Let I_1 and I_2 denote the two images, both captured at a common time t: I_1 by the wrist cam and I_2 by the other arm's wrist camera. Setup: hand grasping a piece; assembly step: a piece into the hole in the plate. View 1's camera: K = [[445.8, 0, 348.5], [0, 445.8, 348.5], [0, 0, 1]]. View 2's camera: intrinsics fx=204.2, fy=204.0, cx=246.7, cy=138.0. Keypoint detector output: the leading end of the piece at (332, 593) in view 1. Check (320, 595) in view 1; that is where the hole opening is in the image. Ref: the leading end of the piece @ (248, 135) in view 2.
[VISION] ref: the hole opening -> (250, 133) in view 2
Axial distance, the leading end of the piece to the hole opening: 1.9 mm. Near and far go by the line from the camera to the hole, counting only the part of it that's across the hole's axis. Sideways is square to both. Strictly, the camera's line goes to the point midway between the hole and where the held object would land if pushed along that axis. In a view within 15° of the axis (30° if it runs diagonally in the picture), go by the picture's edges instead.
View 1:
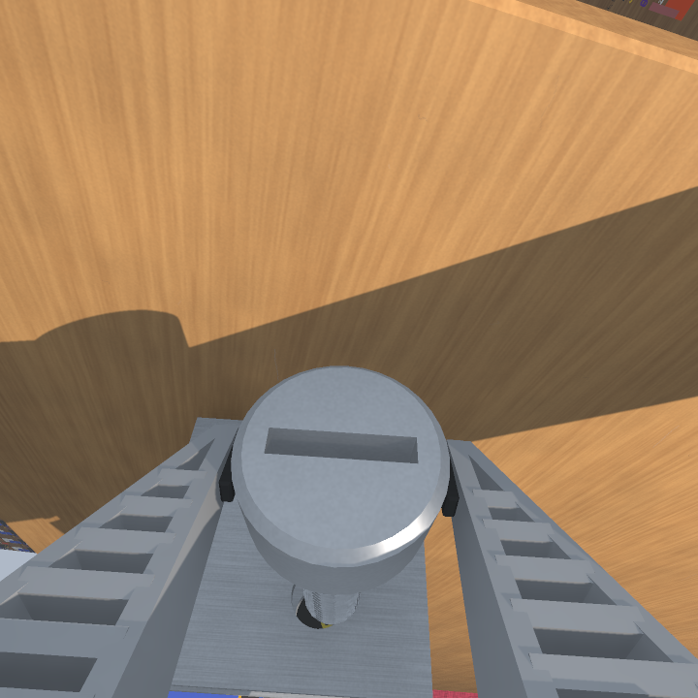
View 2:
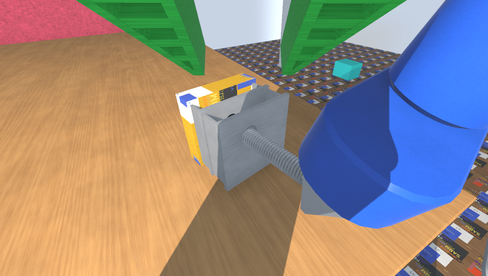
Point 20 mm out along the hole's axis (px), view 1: (319, 581)
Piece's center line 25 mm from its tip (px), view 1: (333, 575)
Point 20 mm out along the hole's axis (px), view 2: (262, 141)
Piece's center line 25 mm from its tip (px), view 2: (263, 146)
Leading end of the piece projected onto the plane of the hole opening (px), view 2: (247, 135)
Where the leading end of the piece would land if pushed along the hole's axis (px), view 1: (332, 595)

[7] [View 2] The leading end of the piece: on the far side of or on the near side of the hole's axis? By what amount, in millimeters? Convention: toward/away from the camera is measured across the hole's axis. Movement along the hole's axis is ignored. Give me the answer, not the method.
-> 2.6 mm to the near side

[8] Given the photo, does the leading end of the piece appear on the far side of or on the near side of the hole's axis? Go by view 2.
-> Near side

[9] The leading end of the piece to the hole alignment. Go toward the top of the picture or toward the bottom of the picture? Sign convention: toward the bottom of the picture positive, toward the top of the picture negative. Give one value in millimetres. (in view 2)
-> -3.4

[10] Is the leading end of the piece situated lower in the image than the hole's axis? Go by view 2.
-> Yes
